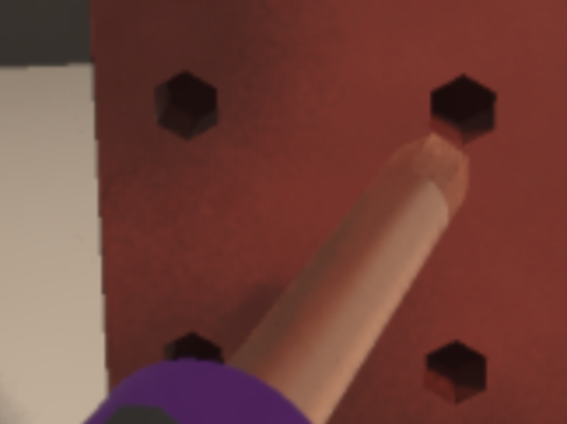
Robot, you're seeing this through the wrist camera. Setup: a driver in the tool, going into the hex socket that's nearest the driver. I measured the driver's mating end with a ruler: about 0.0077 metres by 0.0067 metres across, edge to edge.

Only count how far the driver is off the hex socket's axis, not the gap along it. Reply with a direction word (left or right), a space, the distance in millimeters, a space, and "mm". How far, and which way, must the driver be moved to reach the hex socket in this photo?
right 3.3 mm
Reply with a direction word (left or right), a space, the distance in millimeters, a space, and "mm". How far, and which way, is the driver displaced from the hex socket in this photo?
left 3.3 mm
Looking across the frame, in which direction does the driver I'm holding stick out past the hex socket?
To the left.
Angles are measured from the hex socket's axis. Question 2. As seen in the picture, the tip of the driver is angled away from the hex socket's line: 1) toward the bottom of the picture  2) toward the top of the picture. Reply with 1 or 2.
2
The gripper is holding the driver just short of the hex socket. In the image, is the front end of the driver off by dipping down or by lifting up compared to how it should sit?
up
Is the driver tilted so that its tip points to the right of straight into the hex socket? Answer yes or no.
yes
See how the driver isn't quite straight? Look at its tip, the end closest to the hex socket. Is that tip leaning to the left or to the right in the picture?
Right
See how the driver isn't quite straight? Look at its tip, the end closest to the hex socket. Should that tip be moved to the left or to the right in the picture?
Left
